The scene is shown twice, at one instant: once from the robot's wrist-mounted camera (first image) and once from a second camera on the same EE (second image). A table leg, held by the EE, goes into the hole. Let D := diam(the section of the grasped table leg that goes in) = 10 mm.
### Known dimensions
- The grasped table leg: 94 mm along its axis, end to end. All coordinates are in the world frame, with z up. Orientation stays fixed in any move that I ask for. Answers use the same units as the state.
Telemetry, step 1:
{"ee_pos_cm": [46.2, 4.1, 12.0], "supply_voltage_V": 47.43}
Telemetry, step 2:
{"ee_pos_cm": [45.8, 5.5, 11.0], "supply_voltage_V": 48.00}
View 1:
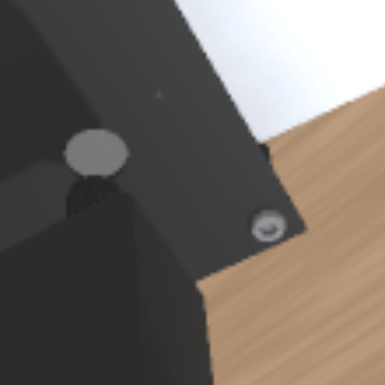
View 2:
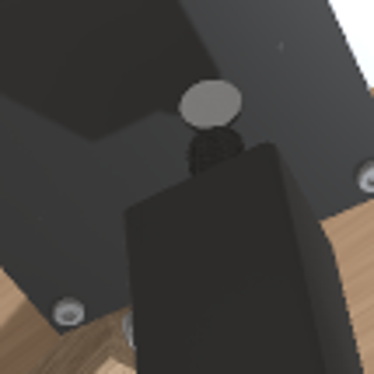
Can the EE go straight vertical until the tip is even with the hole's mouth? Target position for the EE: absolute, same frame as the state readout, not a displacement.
[45.8, 5.5, 9.9]

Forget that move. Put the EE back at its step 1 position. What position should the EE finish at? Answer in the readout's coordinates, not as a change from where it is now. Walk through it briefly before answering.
Now at [45.8, 5.5, 11.0]
Move by [0.4, -1.4, 1.0]
x: 45.8 + 0.4 = 46.2
y: 5.5 - 1.4 = 4.1
z: 11.0 + 1.0 = 12.0
Answer: [46.2, 4.1, 12.0]
